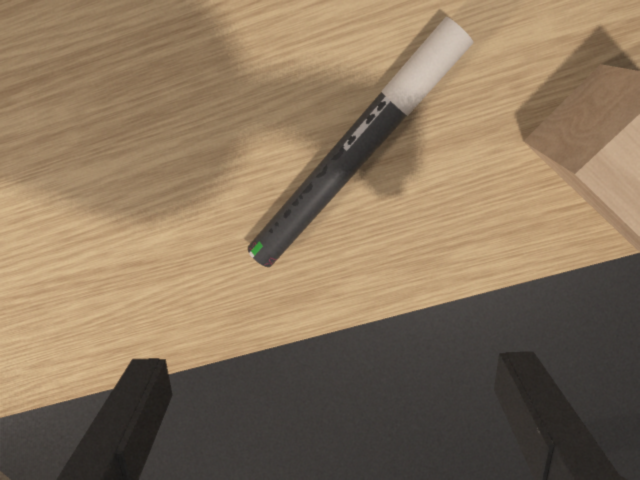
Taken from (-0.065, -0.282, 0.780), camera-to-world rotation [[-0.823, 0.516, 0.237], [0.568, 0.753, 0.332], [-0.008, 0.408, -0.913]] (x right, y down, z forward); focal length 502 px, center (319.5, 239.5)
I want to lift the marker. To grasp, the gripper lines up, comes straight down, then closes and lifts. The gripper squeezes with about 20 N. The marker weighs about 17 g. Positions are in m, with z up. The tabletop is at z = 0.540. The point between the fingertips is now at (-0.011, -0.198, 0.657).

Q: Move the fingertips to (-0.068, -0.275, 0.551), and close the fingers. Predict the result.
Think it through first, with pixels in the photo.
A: Open fingertips: (220, 28) and (456, 21)
Their height above the table: 0.011 m
Way in: a finger hits the marker at (462, 32).
Answer: A finger hits the marker on the way in.

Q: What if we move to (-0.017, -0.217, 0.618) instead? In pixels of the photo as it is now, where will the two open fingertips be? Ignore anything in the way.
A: (178, 264) and (453, 258)
